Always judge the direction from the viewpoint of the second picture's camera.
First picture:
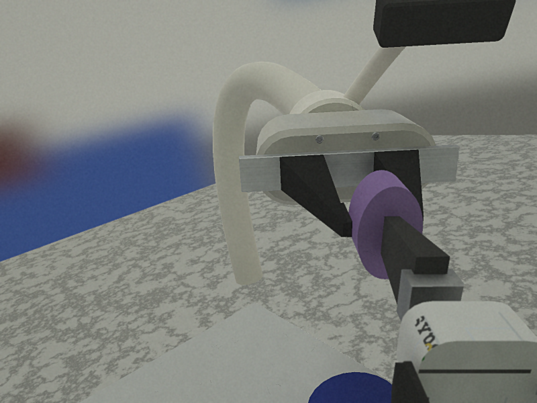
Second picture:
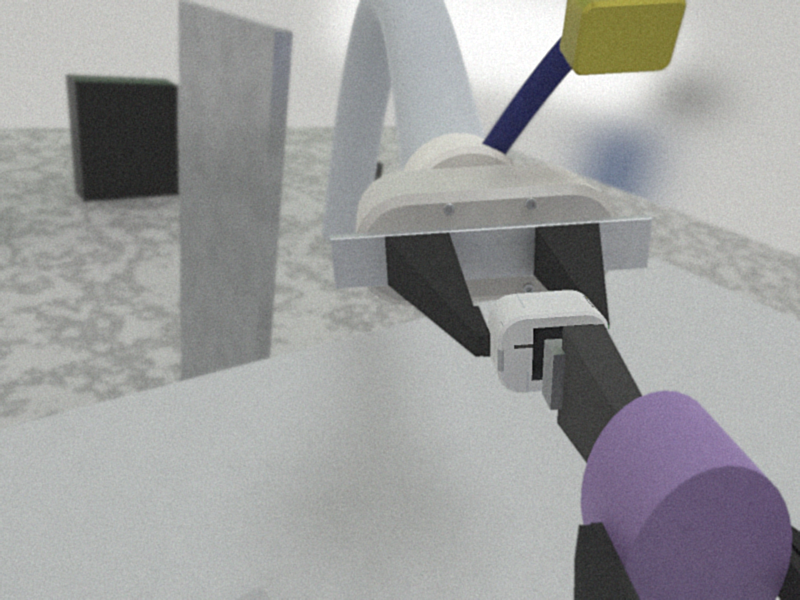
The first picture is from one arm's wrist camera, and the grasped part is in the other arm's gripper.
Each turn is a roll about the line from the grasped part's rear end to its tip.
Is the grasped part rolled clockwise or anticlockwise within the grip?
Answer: Anticlockwise
